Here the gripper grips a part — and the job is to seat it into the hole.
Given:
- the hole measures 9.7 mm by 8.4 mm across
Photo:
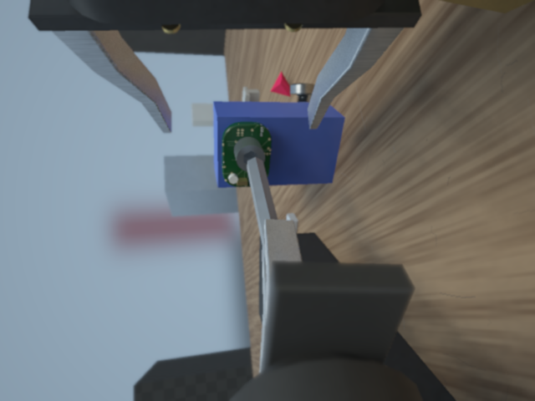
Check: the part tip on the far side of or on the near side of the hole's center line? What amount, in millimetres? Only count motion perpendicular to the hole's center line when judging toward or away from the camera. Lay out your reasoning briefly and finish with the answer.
Tip at [254, 163], hole at [250, 158]
Gap along the axis ≈ 13.1 mm
Pushed straight in, it lands at [250, 153]
Its miss has a component of 4.8 px to the near side
Scale that way ≈ 1.59 px/mm
Offset = 4.8 / 1.59 = 3.0 mm
So: near side, 3.0 mm

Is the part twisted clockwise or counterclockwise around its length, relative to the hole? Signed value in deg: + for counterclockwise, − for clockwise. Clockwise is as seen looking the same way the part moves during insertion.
0

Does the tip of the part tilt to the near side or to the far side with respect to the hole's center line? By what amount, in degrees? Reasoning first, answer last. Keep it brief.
Tip at [254, 163]
30 mm back along its center line: [263, 200]
If it were straight, that would be at [265, 192]
The difference has a component of 7.3 px to the far side
At about 1.78 px/mm, that's 7.3 / 1.78 = 4.1 mm
Its tail end leans asin(4.1 / 30) = 8° that way, so its tip points to the near side
So: near side, 8°
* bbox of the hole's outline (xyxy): [243, 151, 258, 165]
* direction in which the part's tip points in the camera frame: [-0.17, -0.66, 0.73]
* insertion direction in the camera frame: [-0.21, -0.54, 0.82]
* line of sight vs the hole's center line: 27°
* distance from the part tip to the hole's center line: 3.1 mm
